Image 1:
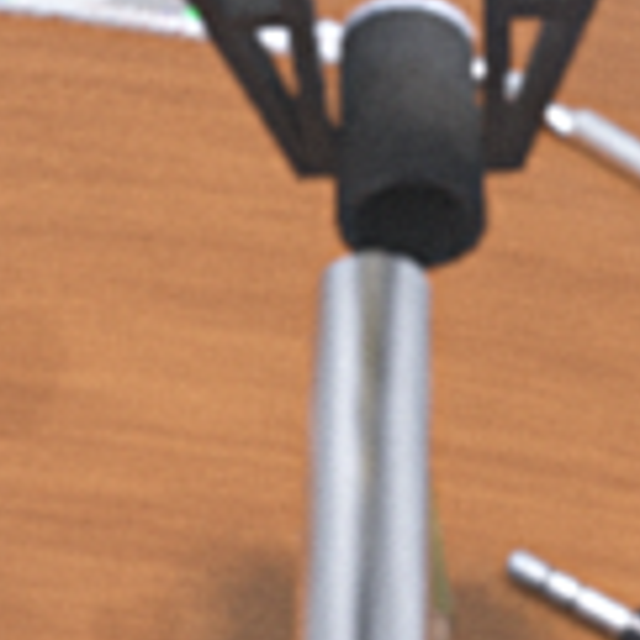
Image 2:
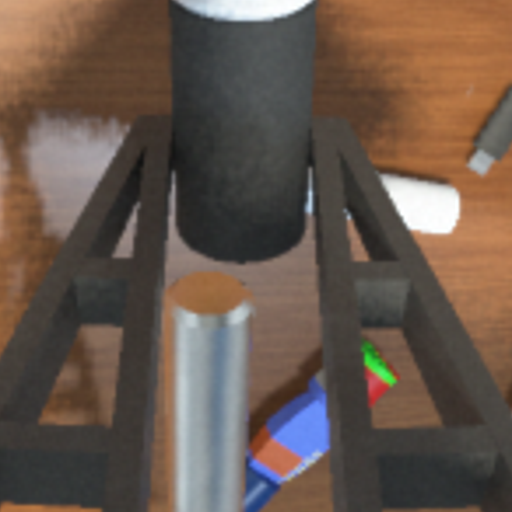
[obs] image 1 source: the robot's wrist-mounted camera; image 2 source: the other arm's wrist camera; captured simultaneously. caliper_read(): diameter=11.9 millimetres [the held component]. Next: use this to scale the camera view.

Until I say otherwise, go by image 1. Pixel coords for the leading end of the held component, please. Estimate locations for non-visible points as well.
(372, 286)
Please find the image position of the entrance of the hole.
(411, 225)
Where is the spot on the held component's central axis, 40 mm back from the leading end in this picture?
(364, 597)
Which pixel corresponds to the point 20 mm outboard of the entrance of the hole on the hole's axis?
(416, 357)
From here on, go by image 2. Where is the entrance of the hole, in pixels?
(241, 226)
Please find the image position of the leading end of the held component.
(208, 292)
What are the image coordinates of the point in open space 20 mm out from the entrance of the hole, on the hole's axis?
(240, 344)
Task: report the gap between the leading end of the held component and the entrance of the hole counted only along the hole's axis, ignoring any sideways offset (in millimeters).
10.2 mm
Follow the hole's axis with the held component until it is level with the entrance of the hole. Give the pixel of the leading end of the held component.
(207, 230)
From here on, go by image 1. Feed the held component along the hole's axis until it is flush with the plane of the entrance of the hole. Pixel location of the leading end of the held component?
(371, 221)
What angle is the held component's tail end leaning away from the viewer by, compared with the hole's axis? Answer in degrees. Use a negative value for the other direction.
-1
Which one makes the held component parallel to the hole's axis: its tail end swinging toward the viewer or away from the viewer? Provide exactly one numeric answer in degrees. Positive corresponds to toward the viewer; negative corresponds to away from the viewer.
-1
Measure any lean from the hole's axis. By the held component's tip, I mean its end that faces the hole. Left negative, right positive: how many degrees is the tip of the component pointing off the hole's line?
2°
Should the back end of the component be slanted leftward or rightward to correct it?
It should be slanted rightward.
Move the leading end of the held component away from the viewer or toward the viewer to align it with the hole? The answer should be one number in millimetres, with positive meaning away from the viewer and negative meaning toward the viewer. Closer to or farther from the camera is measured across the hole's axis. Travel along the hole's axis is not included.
0.6
